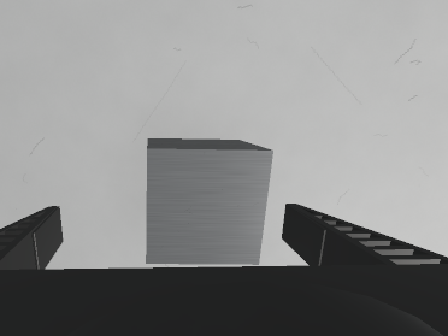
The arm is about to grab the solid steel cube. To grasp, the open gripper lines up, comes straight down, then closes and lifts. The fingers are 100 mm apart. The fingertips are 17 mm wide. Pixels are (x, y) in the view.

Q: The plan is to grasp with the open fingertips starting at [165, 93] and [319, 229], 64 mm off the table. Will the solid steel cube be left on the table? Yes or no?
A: Yes
